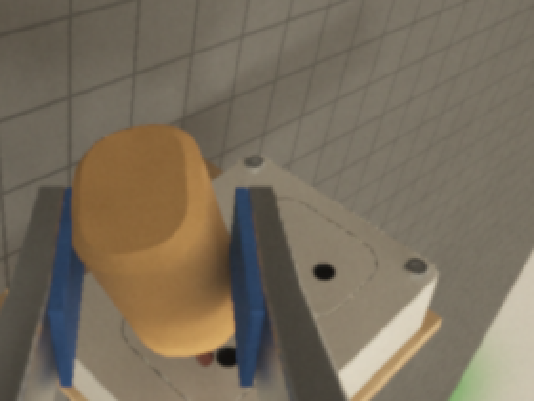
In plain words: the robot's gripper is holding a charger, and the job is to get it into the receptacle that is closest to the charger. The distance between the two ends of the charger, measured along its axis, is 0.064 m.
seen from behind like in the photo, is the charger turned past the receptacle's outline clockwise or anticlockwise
clockwise

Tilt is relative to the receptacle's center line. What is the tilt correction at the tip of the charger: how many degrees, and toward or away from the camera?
9° toward the camera

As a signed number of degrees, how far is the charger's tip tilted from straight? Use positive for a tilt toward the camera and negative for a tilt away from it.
-9°

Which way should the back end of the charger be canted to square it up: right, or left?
It should be canted right.

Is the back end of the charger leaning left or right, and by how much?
Left, 10°

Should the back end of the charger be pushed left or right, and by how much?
Right, 10°
